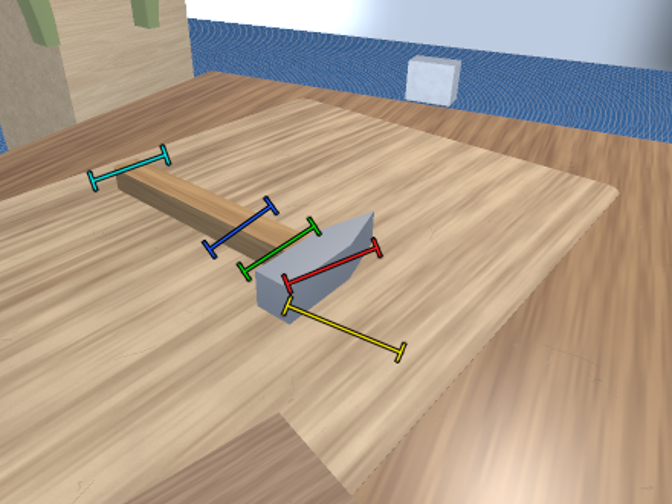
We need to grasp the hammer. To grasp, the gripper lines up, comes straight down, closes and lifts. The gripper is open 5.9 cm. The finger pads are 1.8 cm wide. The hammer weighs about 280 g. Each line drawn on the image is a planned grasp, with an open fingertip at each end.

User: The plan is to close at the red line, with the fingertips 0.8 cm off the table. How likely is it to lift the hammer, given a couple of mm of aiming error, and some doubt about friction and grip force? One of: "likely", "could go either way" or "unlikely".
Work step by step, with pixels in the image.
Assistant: Open fingertips: (287, 283) and (376, 247)
Way in: a finger hits the hammer at (295, 270).
Answer: unlikely
